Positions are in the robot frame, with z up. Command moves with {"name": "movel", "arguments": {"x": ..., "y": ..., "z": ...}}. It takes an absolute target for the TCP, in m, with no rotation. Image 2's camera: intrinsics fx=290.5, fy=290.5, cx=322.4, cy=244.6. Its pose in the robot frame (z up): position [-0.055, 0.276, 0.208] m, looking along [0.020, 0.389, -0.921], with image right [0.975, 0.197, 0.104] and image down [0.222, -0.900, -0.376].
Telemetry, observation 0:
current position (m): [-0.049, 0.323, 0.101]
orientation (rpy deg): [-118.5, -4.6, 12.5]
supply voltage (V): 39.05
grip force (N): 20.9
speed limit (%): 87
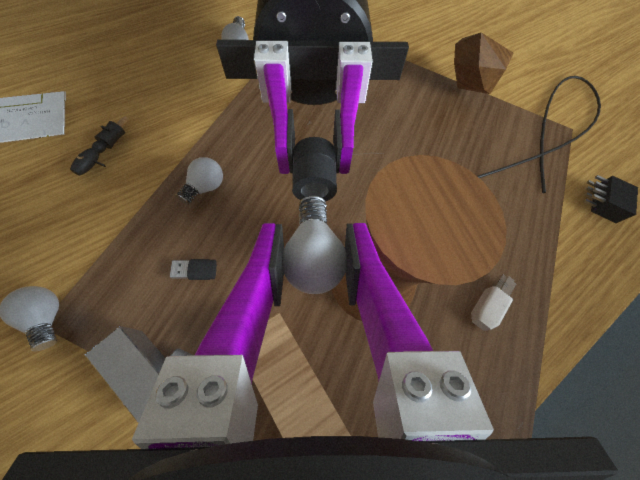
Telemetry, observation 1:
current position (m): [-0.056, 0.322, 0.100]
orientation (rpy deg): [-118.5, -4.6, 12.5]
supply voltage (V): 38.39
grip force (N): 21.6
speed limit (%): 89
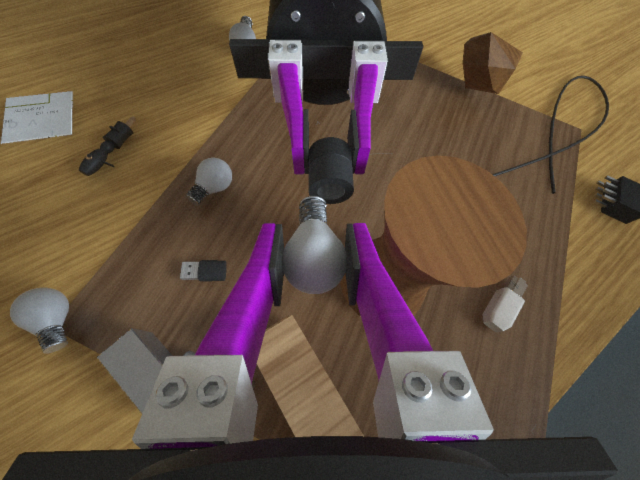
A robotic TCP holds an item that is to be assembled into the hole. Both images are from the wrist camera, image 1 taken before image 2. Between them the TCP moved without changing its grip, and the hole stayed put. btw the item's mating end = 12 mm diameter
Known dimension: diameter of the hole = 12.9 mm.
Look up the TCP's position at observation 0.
[-0.049, 0.323, 0.101]
